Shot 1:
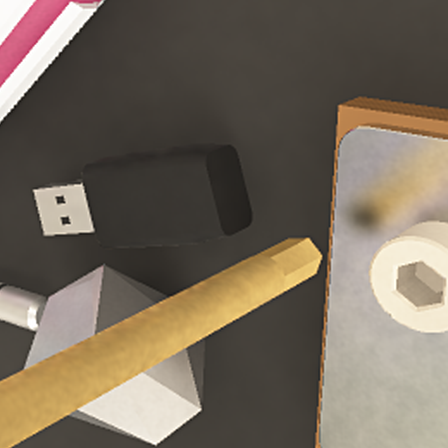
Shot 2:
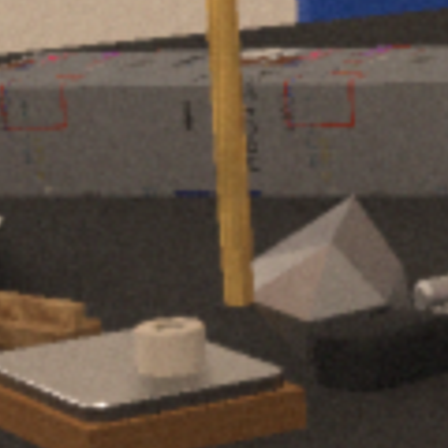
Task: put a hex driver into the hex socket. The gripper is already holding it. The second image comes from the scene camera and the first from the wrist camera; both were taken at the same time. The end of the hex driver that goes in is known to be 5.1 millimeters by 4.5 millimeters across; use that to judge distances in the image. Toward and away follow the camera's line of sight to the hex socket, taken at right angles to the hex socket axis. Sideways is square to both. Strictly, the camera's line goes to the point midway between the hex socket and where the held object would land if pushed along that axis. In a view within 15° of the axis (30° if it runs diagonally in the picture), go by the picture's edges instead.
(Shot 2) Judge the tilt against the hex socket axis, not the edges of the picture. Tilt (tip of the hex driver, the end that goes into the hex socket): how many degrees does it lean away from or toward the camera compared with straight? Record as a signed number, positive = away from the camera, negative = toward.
2°
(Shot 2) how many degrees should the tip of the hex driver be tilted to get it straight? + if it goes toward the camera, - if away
+2°
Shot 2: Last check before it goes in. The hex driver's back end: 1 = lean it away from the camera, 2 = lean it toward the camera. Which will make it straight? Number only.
1
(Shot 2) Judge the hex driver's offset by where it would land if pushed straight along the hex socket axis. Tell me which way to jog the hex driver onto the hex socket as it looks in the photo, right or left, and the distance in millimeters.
Left, 11.8 millimeters
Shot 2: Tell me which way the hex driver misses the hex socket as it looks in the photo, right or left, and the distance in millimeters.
Right, 11.8 millimeters
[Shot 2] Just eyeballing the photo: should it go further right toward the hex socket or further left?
It should go further left.
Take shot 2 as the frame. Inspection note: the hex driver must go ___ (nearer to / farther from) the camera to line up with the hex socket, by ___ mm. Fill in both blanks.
Nearer to, 5.2 mm
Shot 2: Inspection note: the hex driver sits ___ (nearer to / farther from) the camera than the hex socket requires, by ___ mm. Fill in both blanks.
Farther from, 5.2 mm
